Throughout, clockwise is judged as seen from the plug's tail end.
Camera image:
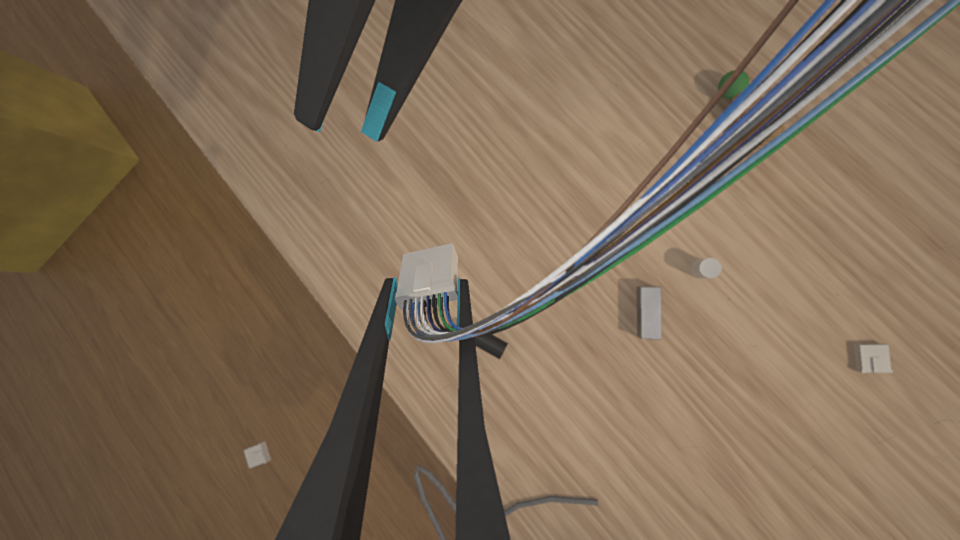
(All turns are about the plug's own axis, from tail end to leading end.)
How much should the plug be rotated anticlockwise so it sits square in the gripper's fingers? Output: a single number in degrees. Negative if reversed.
-18
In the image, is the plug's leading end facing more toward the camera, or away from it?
Away
